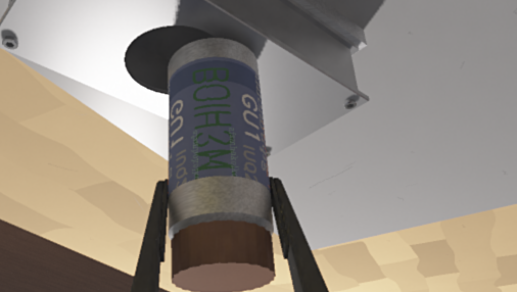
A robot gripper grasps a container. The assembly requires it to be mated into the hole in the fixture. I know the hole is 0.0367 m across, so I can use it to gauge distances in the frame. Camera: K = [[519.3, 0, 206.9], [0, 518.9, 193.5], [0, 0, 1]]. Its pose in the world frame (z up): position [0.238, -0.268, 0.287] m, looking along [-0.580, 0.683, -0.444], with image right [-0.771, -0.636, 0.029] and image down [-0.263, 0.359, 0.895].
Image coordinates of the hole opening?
(176, 63)
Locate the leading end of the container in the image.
(212, 65)
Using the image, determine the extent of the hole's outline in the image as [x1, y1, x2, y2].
[124, 25, 228, 95]
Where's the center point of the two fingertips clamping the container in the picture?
(218, 184)
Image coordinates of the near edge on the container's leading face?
(213, 37)
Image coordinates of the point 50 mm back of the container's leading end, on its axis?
(219, 193)
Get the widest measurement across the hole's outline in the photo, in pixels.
105 px
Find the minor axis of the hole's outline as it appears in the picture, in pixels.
70 px
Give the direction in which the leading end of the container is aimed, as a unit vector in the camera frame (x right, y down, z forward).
[-0.03, -0.90, 0.44]
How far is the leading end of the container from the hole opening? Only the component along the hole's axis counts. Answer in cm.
0.14 cm
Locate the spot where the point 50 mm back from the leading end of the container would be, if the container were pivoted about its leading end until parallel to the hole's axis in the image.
(218, 193)
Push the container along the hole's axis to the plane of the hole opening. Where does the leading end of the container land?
(212, 62)
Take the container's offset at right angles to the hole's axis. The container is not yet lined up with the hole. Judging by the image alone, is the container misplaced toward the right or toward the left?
Toward the right
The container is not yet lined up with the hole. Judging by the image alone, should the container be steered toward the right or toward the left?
Toward the left
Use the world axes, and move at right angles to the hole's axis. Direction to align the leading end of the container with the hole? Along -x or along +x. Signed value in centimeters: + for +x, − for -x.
+0.95
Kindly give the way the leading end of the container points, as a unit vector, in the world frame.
[0.01, 0.00, -1.00]
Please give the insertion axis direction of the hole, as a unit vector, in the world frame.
[0.00, 0.00, -1.00]
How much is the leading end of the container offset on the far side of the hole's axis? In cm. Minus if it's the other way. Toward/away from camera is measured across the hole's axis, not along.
-0.04
